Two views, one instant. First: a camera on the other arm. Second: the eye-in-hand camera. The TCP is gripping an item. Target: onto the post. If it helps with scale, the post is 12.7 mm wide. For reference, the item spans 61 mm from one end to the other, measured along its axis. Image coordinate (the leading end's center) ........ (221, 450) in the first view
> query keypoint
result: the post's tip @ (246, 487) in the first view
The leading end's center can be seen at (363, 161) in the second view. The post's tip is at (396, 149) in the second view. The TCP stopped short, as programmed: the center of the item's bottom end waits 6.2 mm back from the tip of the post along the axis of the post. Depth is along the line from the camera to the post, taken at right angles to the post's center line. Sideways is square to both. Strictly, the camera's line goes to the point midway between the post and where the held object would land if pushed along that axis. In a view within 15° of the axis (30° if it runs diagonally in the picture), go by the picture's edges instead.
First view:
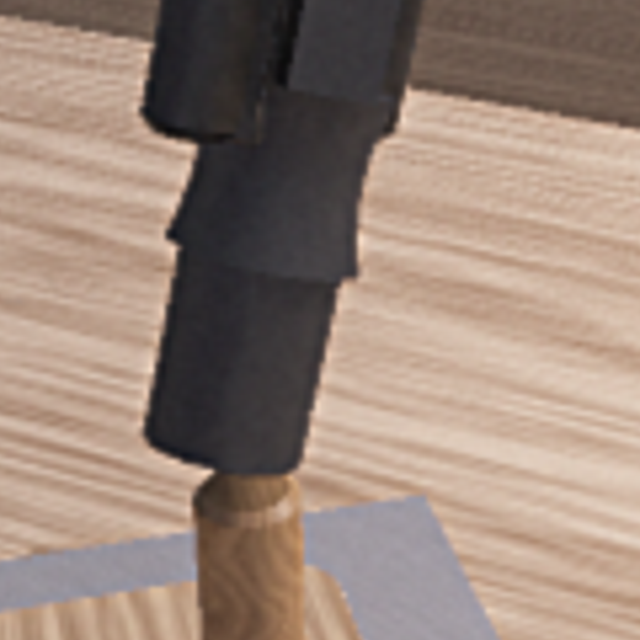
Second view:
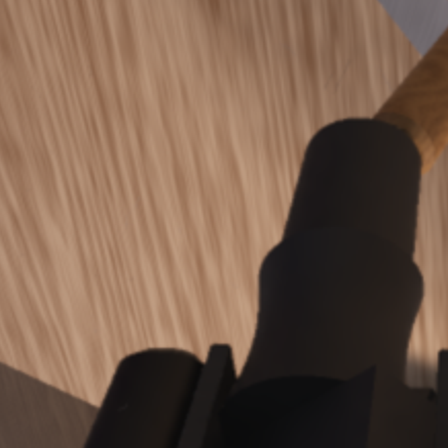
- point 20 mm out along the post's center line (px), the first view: (240, 337)
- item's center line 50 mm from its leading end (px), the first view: (312, 10)
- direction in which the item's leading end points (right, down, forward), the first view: [-0.21, 0.95, 0.22]
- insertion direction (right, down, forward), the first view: [0.00, 0.86, 0.52]
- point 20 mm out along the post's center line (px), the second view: (332, 235)
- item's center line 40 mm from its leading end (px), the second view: (318, 414)
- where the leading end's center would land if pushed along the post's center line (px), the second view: (381, 138)
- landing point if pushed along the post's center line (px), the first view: (223, 495)
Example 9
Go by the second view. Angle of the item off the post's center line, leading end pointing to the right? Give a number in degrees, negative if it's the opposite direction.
-20
